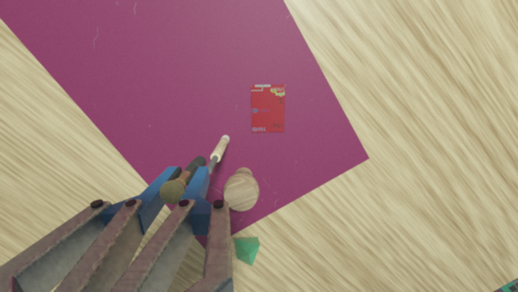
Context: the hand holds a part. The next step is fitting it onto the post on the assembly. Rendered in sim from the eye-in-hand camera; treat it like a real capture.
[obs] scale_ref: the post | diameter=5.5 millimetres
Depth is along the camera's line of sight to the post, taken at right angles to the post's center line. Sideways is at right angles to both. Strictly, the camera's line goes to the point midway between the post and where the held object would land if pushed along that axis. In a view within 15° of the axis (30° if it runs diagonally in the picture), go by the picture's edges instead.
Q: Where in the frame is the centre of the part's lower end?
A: (200, 161)
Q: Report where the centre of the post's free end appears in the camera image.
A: (208, 171)
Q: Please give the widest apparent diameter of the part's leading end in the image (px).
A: 13 px
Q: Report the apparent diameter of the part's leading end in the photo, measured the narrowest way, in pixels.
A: 12 px
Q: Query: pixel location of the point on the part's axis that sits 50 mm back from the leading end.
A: (180, 183)
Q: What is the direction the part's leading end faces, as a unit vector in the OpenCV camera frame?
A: [-0.04, -0.14, 0.99]
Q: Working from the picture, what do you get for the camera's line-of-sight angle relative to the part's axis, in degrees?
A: 19°
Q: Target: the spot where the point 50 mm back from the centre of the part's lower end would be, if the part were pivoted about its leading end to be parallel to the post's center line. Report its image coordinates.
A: (176, 195)
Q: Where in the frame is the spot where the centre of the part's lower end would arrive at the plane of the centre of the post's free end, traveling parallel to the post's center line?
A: (200, 161)
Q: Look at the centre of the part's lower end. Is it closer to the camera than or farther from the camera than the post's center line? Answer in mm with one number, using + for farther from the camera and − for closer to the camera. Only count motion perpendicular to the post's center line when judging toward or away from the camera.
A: -4
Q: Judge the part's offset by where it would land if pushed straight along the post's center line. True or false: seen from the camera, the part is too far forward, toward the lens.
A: True
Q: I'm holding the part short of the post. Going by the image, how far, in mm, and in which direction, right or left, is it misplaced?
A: 9 mm, left
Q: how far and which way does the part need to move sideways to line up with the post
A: 9 mm right
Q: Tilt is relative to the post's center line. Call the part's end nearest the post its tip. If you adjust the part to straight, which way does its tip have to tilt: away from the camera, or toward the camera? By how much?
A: Toward the camera, 8 degrees
